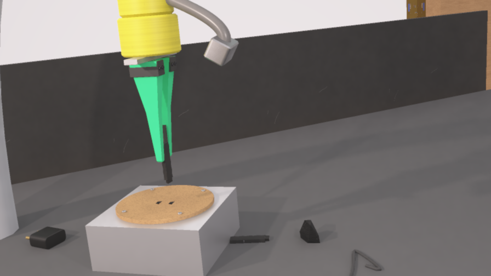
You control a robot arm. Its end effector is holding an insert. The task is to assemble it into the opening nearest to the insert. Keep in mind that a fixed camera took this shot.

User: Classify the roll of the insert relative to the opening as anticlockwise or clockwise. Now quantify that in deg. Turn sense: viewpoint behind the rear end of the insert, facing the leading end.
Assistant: Can't tell exactly from this view: somewhere between 51.0 degrees clockwise and 8.0 degrees anticlockwise. A closer look or another angle would help.
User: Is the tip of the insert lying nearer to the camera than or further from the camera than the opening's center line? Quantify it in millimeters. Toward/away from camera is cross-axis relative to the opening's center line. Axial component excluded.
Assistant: Unclear from this view: somewhere between 9.0 mm nearer and 6.0 mm further. I'd look again from closer, or from another side.
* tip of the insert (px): (169, 182)
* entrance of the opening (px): (171, 202)
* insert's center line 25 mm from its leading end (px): (166, 163)
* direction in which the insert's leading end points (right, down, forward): [0.09, 0.96, 0.25]
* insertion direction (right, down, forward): [0.08, 0.97, 0.24]
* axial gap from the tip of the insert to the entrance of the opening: 25.8 mm
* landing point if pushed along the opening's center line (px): (171, 202)
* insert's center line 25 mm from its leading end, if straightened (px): (166, 162)
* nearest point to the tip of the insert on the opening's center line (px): (168, 183)
